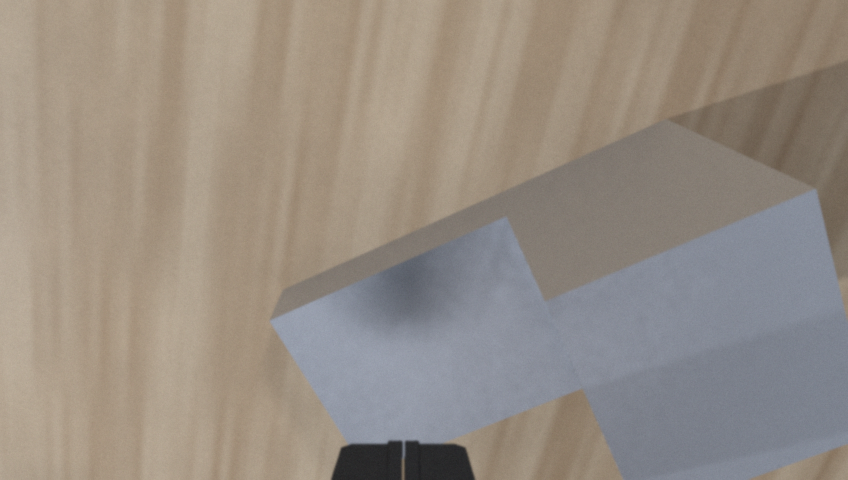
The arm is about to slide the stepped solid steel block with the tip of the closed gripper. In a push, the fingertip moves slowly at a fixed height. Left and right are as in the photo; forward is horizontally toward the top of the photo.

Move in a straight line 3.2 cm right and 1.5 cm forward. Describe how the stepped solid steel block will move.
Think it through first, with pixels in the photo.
The push goes from (403, 464) to (649, 369).
In the photo, it goes mostly right.
The center of mass is at (582, 308). Projected to the push's height, it's at (621, 379).
The push's line passes through the center of mass.
Pushing right, through the center of mass, slides it with almost no turn.
Answer: It slides along with almost no turn.

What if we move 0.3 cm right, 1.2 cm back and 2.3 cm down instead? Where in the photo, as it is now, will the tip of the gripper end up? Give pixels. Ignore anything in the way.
(421, 426)

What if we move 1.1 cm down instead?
(403, 415)
